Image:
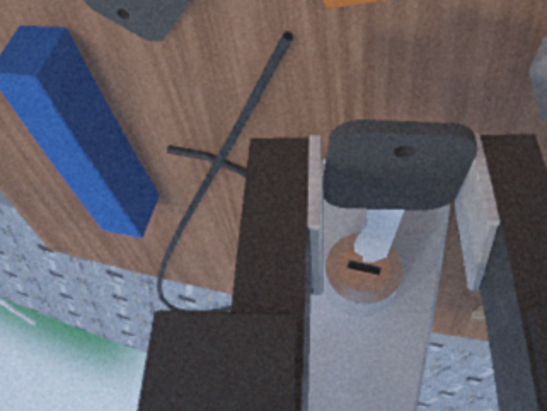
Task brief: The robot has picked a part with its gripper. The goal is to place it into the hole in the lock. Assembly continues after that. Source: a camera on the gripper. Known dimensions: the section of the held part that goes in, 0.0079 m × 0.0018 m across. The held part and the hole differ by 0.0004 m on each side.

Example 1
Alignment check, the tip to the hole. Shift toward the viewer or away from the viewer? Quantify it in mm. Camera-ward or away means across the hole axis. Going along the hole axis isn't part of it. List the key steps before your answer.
Tip at x=367, y=258, hole at x=364, y=267
Gap along the axis ≈ 11.4 mm
Pushed straight in, it lands at x=361, y=276
Its miss has a component of 9.0 px toward the viewer
Scale that way ≈ 3.52 px/mm
Offset = 9.0 / 3.52 = 2.6 mm
=> Away, 2.6 mm

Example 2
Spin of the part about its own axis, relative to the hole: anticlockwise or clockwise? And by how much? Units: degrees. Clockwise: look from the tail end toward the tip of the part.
Anticlockwise, 13°

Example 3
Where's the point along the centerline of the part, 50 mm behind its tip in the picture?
x=405, y=142

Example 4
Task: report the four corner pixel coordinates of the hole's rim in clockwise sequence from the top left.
x=348, y=259, x=381, y=266, x=379, y=275, x=346, y=268

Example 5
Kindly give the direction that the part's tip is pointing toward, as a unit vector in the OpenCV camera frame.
[-0.05, 0.59, 0.81]

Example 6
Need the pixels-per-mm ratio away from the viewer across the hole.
3.5

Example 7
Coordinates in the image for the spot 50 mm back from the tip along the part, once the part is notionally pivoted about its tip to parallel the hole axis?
x=405, y=142
